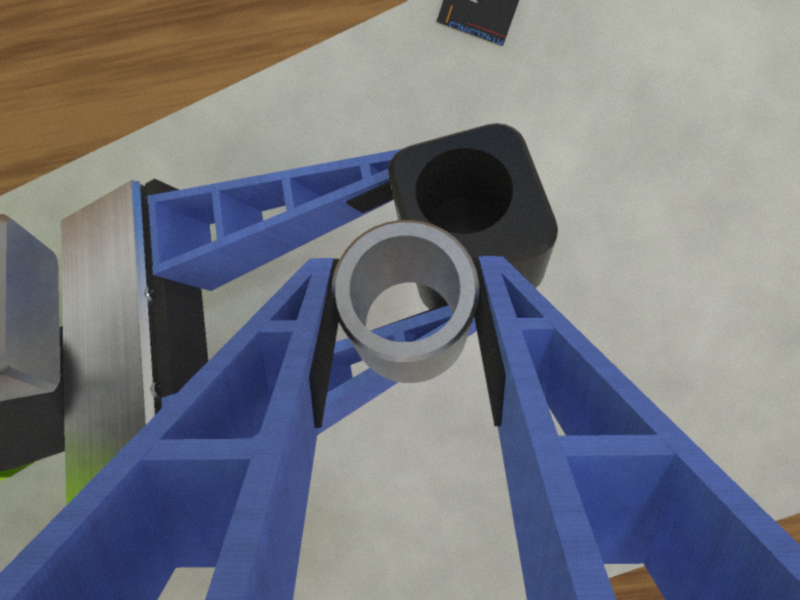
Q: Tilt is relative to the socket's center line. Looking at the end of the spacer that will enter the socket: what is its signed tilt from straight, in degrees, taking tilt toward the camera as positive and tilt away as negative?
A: -5°
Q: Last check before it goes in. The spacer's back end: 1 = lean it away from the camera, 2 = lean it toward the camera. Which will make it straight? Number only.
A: 1
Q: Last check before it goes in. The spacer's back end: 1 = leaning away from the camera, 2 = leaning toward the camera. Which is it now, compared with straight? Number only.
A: 2
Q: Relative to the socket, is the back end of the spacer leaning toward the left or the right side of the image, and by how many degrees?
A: Toward the right side, 3 degrees
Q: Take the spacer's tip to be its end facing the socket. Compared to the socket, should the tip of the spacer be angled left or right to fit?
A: Right.
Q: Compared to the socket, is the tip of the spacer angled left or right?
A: Left.
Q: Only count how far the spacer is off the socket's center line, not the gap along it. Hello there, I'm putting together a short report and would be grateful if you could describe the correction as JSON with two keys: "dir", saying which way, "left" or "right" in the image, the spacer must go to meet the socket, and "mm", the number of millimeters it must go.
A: {"dir": "right", "mm": 15}
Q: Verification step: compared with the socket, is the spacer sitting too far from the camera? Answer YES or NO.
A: NO
